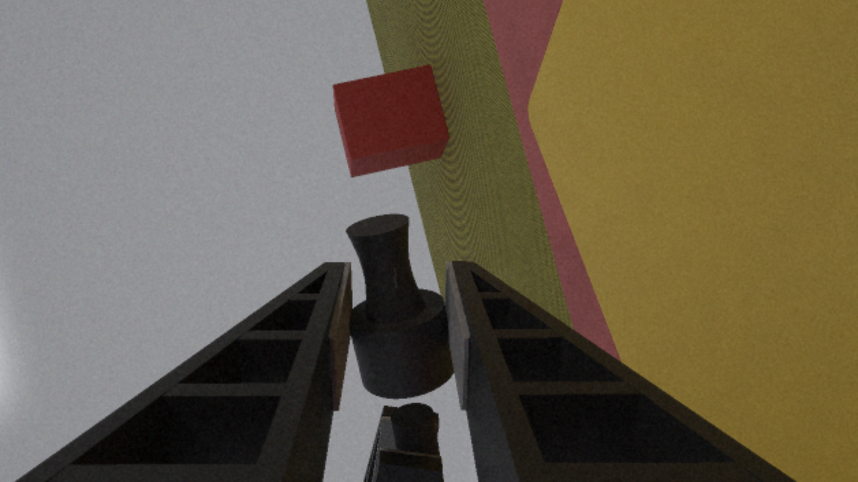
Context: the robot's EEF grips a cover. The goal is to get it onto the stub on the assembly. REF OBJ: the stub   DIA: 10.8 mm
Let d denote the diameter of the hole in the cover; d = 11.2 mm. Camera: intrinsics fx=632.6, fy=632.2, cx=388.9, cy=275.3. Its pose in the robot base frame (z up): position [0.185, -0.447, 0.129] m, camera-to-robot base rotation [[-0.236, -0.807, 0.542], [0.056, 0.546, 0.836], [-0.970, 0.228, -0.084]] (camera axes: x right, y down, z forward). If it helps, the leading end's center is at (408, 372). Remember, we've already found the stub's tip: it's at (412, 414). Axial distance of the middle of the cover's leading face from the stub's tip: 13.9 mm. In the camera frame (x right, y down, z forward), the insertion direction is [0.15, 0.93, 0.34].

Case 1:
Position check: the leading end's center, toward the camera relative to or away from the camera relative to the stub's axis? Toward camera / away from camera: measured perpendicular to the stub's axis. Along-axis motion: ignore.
Toward
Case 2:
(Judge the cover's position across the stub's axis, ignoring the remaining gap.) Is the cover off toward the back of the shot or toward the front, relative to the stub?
Toward the front
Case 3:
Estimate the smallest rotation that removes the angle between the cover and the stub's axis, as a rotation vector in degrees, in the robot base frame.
[2, 1, 1]
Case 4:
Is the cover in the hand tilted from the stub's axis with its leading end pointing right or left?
Right
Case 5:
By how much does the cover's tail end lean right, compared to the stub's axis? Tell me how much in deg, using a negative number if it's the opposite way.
-2
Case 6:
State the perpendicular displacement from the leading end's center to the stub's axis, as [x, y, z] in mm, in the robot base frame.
[3.1, 2.3, 0.5]
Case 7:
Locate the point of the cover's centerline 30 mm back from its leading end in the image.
(383, 255)
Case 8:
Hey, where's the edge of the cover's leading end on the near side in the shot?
(413, 398)
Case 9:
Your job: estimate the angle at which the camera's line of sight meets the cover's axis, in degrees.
60°
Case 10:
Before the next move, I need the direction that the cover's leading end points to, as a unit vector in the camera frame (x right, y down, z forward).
[0.19, 0.91, 0.36]
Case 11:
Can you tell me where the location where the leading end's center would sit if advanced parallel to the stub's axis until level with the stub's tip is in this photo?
(417, 422)
